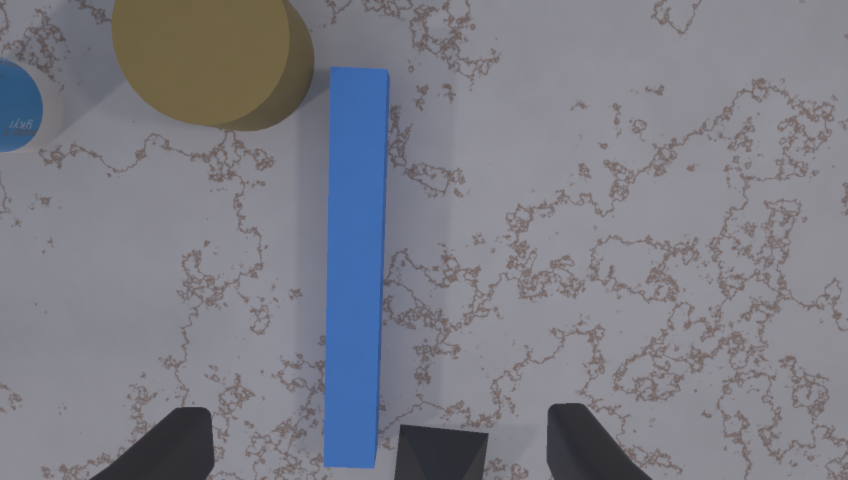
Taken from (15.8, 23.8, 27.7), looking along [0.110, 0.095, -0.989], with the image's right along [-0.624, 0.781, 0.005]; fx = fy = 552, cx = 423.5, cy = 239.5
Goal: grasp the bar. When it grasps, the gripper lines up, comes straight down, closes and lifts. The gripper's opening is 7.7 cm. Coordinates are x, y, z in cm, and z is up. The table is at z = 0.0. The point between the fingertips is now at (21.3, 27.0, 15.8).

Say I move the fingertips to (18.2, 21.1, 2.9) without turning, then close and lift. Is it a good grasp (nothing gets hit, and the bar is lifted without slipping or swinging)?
No
